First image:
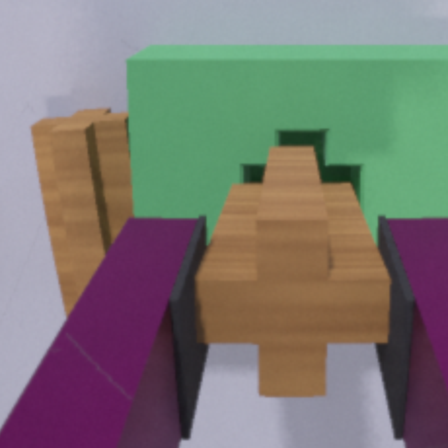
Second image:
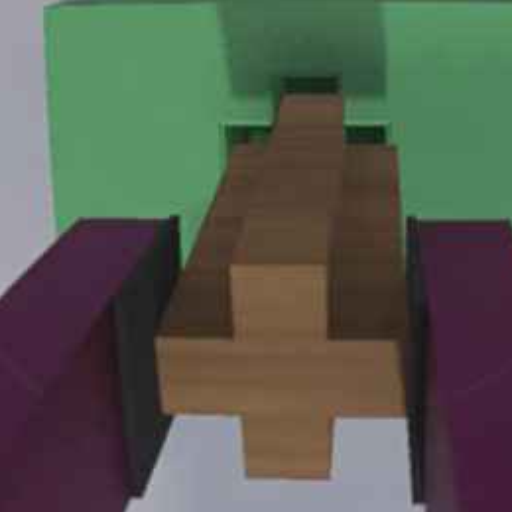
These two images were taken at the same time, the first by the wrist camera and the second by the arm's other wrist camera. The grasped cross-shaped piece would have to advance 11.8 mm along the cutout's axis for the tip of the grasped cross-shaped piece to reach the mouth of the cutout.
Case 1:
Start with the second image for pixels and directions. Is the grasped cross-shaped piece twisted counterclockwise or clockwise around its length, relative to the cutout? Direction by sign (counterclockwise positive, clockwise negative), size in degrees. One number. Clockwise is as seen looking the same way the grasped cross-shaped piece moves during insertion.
0

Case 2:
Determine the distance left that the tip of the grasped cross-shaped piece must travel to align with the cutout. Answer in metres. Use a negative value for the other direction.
0.003

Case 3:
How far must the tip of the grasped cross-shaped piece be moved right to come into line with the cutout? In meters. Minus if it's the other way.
-0.003

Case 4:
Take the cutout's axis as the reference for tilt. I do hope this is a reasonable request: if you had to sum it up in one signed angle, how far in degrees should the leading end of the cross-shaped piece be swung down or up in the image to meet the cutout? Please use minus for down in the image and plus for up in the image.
-6°
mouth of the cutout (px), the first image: (302, 189)
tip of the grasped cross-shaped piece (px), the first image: (291, 204)
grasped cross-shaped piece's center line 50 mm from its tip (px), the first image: (292, 268)
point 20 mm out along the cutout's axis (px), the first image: (303, 216)
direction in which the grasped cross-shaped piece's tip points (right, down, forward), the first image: [0.00, -0.05, 1.00]
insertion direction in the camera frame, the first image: [0.00, -0.16, 0.99]
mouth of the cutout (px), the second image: (305, 157)
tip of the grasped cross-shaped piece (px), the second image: (316, 172)
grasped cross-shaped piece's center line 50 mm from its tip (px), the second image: (295, 296)
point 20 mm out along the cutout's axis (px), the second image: (297, 182)
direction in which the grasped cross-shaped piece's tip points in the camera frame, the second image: [0.00, -0.30, 0.95]
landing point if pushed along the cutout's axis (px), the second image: (319, 158)
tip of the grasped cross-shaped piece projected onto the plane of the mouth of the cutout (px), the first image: (291, 189)
